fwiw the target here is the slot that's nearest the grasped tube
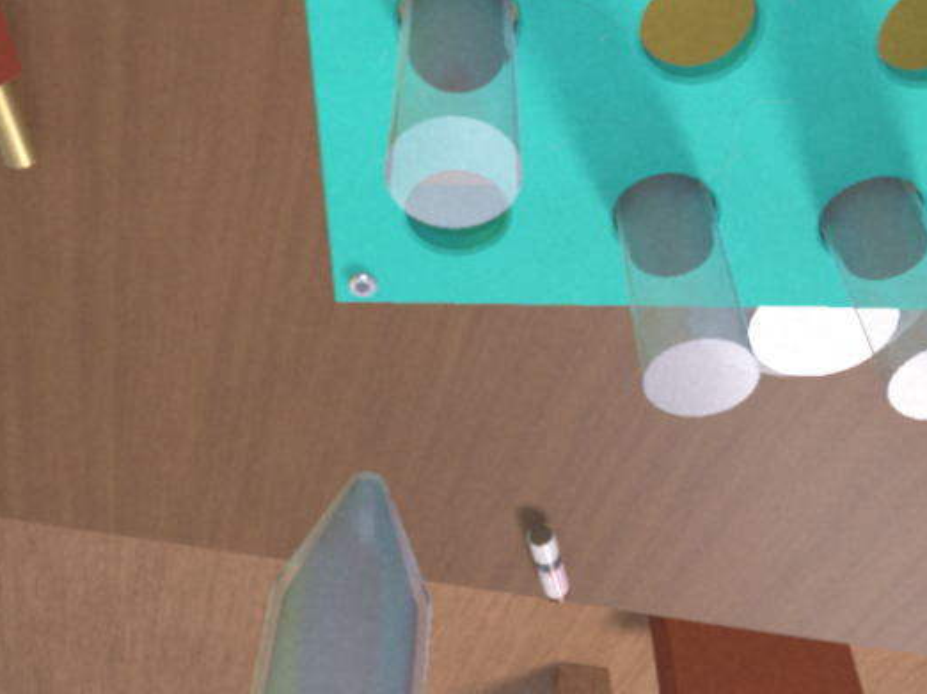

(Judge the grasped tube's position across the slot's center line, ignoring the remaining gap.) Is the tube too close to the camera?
Yes.
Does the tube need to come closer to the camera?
No.
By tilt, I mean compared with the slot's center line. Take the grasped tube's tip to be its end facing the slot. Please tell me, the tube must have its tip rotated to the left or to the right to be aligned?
To the left.
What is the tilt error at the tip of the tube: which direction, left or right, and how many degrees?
Right, 2°
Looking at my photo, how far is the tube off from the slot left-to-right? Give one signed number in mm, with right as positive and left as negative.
-10.1 mm
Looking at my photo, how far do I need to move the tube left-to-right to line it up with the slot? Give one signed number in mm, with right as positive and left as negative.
+10.1 mm
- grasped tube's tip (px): [367, 482]
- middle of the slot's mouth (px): [456, 214]
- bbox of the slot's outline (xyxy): [404, 172, 507, 252]
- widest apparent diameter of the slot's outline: 103 px
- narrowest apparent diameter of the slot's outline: 80 px
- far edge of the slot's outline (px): [452, 252]
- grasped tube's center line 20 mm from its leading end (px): [345, 646]
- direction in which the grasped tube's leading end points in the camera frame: [0.03, -0.66, 0.75]
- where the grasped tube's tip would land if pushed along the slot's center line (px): [399, 152]
